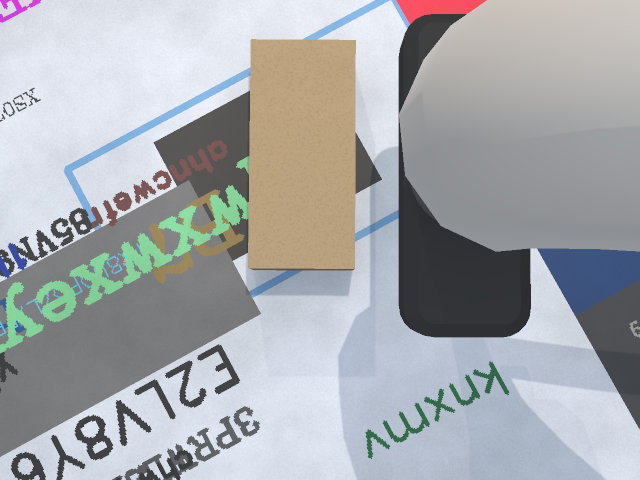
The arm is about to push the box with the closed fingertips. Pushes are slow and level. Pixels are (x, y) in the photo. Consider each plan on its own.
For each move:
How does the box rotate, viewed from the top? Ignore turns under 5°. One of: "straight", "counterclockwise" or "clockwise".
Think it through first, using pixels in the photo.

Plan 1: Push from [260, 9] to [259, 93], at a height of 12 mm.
Center of mass: [303, 158]
Looking along the push, its line passes 21 mm right of the center of mass.
Pushing on the right turns it counterclockwise.
Answer: counterclockwise

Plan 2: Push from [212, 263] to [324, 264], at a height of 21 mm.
Center of mass: [303, 158]
Looking along the push, its line passes 50 mm right of the center of mass.
Pushing on the right turns it counterclockwise.
Answer: counterclockwise
